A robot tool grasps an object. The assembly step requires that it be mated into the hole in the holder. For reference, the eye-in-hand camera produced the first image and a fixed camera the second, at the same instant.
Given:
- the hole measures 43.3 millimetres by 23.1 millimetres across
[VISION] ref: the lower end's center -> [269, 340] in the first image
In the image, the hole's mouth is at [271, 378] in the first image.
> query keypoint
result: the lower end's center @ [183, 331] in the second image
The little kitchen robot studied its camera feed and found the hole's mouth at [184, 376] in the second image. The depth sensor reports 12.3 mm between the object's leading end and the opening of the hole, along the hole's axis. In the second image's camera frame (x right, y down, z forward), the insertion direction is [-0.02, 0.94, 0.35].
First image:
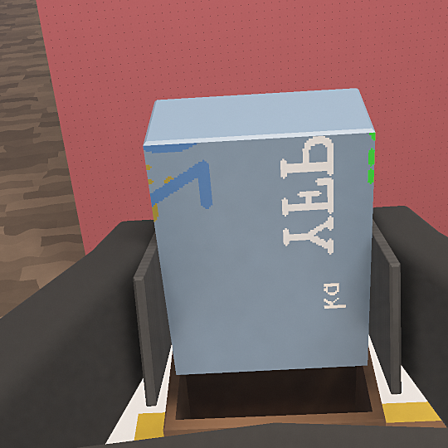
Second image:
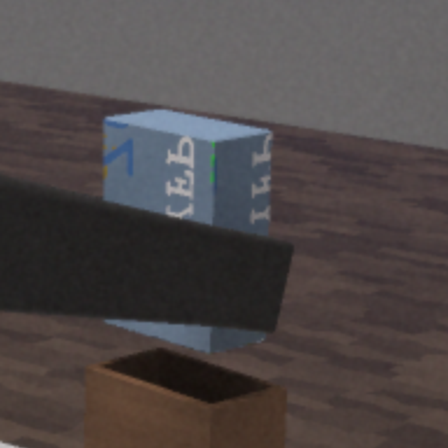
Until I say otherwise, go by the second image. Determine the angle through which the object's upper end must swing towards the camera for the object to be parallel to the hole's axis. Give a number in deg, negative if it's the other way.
0
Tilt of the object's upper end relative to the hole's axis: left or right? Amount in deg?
0 deg
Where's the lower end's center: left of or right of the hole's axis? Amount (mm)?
1 mm left
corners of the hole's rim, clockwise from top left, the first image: [182, 348], [357, 341], [372, 411], [175, 419]
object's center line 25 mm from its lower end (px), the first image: [264, 247]
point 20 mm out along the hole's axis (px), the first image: [268, 310]
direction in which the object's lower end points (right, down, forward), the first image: [0.06, 0.86, 0.50]
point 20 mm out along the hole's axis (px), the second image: [186, 303]
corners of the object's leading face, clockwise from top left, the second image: [106, 323], [158, 311], [262, 341], [210, 354]
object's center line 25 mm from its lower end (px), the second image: [185, 238]
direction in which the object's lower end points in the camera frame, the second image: [-0.01, 0.94, 0.34]
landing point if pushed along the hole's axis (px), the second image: [182, 376]
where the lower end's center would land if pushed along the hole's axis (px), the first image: [271, 380]
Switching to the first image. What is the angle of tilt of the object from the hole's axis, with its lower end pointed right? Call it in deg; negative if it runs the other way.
1
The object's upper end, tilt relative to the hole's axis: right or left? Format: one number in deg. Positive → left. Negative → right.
1
